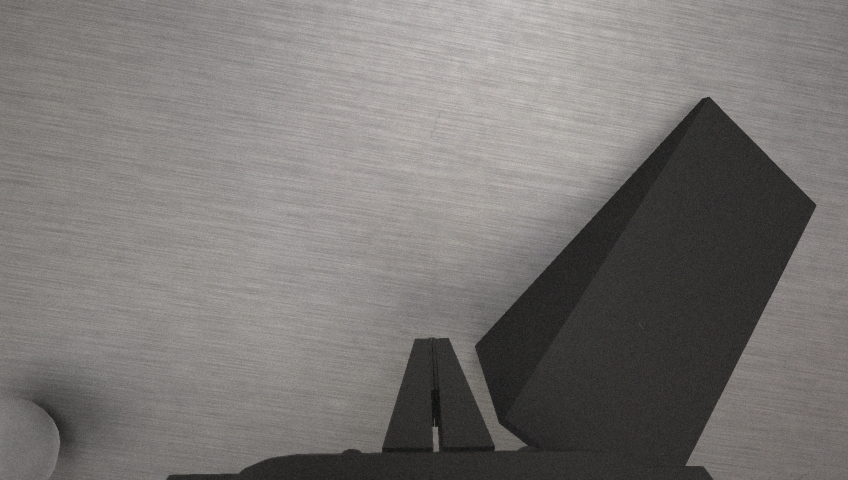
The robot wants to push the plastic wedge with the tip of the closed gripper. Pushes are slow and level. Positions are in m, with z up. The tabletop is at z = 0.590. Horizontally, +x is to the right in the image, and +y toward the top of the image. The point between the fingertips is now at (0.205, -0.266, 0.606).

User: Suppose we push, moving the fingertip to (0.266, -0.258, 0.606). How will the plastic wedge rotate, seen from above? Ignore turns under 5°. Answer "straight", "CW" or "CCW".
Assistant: CCW
